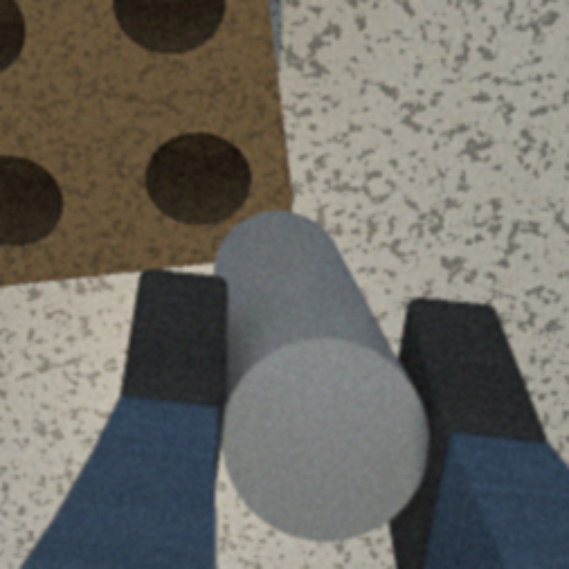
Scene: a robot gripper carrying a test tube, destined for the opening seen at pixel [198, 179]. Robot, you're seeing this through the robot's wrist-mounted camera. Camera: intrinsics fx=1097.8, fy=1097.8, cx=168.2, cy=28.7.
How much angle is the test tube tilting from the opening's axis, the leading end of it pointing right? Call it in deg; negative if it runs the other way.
-1
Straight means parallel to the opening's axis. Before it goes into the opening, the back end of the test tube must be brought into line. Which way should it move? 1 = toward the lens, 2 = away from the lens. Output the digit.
2
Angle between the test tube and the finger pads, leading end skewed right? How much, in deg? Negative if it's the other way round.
0
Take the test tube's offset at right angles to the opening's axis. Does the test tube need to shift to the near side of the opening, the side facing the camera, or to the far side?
far
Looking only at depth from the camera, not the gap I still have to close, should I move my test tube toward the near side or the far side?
Toward the far side.
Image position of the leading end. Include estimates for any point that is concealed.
[277, 273]
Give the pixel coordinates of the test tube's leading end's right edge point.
[336, 271]
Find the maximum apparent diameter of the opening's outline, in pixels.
107
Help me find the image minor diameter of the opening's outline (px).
93
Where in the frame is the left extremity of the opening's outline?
[144, 181]
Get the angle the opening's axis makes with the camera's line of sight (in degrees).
30
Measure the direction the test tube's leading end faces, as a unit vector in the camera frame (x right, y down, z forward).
[0.03, -0.04, 1.00]
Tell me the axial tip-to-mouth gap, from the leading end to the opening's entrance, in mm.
34
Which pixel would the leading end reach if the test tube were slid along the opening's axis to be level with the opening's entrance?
[263, 135]
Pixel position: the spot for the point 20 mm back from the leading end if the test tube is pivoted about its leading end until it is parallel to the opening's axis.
[289, 389]
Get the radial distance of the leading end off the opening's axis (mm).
12
